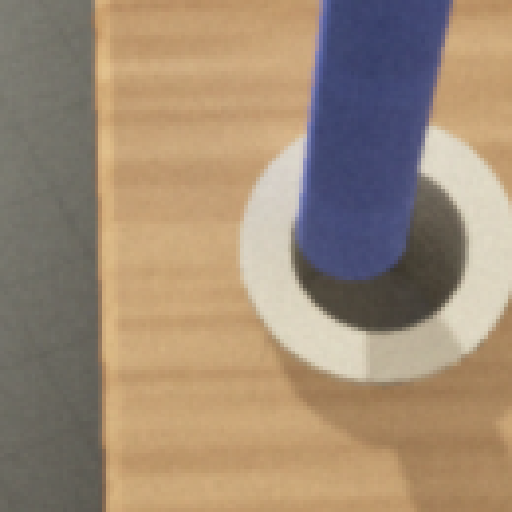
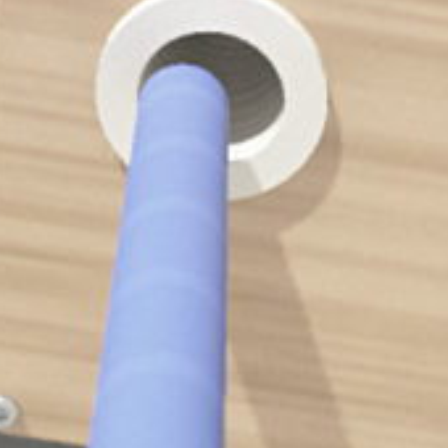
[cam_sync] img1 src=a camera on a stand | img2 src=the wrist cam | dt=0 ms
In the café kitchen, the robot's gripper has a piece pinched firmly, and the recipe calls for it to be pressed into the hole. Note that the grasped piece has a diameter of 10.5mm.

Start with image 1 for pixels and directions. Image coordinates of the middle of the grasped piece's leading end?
(351, 232)
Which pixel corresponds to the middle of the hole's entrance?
(379, 246)
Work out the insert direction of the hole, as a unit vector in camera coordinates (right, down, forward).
[-0.01, 0.17, 0.99]
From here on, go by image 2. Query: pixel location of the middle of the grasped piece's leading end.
(183, 110)
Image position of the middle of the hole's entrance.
(211, 99)
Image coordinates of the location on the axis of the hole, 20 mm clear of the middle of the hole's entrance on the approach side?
(196, 190)
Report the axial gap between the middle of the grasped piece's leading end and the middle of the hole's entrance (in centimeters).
0.38 cm
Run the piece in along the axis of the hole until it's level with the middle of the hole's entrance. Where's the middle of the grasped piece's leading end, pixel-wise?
(186, 94)
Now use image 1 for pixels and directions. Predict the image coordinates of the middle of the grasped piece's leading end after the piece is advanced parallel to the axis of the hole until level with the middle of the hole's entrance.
(349, 245)
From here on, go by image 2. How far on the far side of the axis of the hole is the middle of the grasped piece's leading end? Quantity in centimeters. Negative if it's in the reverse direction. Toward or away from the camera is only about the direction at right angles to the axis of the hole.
-0.01
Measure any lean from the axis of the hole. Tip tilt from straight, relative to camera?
13° away from the camera.
